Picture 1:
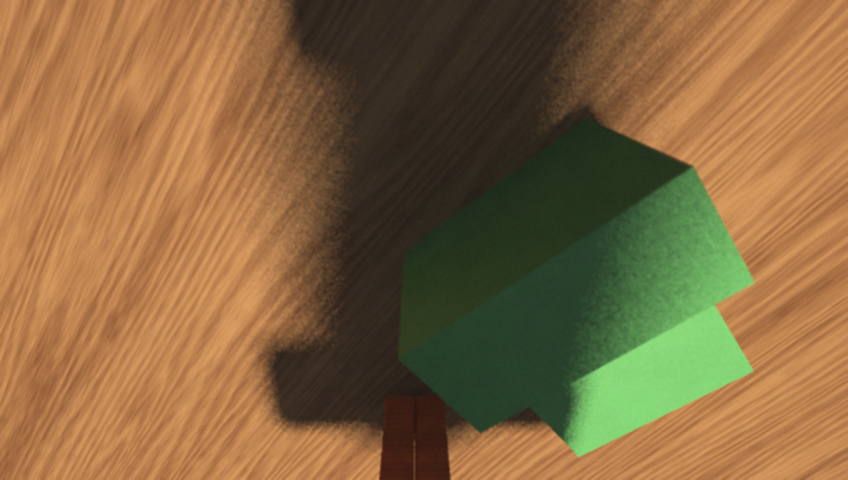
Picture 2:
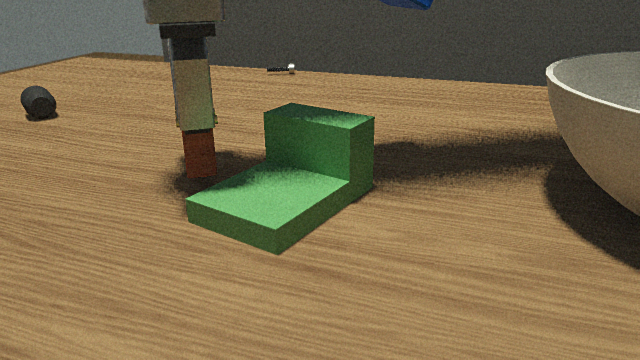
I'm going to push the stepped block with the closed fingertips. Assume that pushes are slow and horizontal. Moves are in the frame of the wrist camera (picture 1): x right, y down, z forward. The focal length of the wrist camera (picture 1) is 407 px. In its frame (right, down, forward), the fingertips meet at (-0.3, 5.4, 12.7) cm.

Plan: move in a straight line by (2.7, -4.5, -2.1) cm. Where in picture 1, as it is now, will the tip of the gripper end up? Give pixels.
(516, 276)

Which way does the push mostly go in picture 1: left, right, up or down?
up

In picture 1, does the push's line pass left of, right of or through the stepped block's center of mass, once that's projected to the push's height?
Left of it

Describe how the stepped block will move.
It slides, and turns clockwise by about 15° (seen from above).
